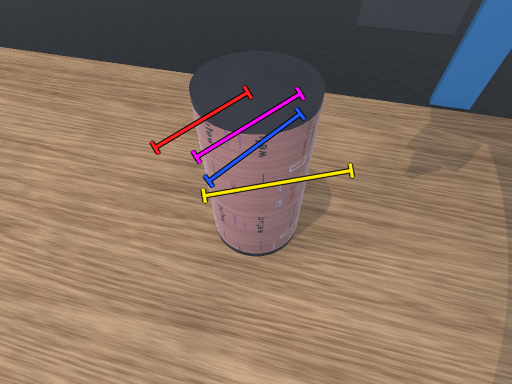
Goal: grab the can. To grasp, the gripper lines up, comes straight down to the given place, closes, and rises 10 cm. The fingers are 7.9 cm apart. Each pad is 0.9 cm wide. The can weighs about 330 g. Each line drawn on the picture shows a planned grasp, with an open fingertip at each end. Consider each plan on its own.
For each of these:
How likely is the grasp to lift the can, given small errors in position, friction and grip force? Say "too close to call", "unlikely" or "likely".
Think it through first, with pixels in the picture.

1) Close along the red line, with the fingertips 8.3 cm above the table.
Open fingertips: (155, 147) and (247, 92)
Way in: clear.
Between the pads: nothing. They close 0.4 cm to the side of it.
Answer: unlikely

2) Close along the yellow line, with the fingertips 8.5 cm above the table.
Open fingertips: (204, 195) and (351, 170)
Way in: clear.
The fingers overlap it by 3.7 cm from their tips.
They meet a corner or a slope.
That's too steep for friction to hold.
Answer: unlikely
